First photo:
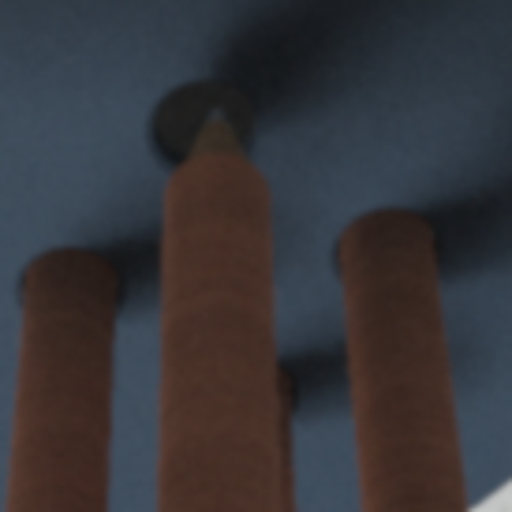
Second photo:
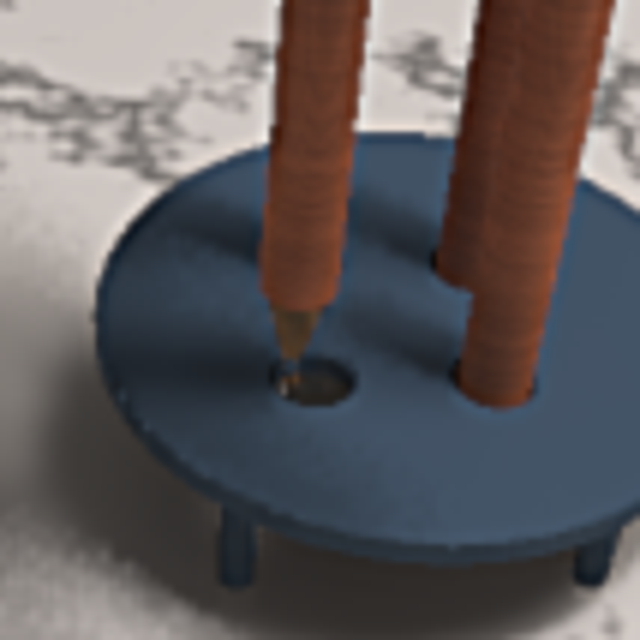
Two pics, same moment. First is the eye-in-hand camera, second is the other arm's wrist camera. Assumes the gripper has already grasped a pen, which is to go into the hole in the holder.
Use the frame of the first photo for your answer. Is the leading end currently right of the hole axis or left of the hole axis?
right

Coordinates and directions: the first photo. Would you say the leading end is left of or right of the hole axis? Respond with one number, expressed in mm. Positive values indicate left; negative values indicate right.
-1

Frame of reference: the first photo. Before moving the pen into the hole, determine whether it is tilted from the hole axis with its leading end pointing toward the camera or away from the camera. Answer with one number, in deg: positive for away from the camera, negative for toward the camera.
0

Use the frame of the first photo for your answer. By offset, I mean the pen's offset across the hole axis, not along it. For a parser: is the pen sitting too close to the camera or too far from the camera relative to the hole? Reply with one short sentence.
It is too close to the camera.

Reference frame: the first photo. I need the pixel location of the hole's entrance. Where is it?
(205, 132)

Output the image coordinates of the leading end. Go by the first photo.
(217, 112)

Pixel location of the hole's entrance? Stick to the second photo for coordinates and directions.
(313, 377)

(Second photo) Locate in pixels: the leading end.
(289, 372)

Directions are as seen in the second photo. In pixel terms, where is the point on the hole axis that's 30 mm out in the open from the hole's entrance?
(333, 183)

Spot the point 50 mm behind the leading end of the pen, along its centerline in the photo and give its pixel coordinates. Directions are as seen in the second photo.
(323, 20)

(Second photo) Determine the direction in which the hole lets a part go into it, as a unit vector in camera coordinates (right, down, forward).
[-0.06, 0.68, 0.73]

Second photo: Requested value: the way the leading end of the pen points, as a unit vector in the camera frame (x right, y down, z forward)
[-0.06, 0.68, 0.73]

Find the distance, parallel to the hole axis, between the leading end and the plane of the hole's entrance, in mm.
2 mm

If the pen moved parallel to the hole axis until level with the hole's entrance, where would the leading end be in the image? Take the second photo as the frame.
(289, 382)

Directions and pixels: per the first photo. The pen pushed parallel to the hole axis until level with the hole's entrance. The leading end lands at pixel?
(217, 102)

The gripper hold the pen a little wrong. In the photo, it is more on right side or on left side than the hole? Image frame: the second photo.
Left side

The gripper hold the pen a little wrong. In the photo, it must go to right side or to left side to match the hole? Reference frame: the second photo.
Right side
